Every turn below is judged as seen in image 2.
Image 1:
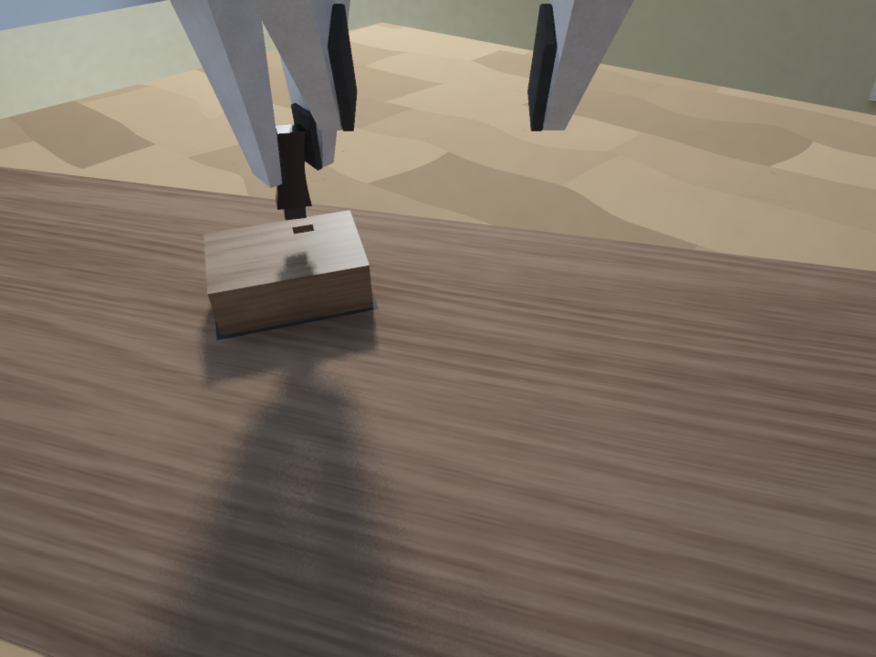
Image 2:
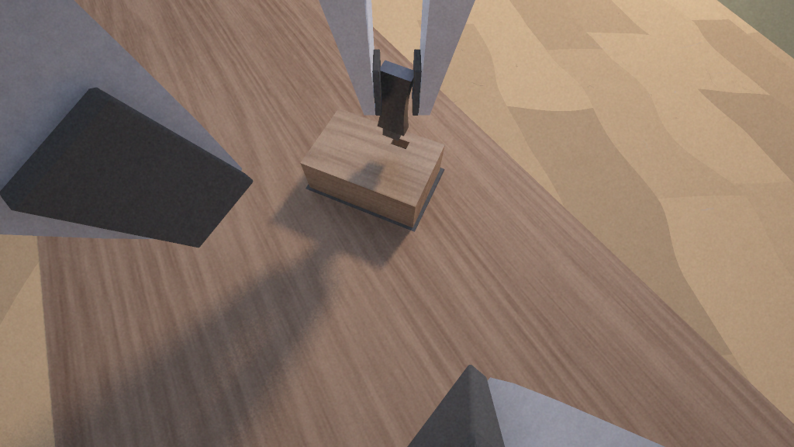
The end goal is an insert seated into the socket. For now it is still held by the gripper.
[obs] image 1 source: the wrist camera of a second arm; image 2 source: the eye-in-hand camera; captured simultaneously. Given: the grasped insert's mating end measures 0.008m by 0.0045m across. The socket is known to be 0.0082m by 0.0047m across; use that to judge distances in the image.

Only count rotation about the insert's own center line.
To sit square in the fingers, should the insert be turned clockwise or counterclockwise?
Counterclockwise
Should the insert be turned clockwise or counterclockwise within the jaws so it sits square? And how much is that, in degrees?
23° counterclockwise
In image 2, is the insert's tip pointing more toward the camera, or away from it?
Away
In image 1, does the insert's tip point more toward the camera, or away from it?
Away
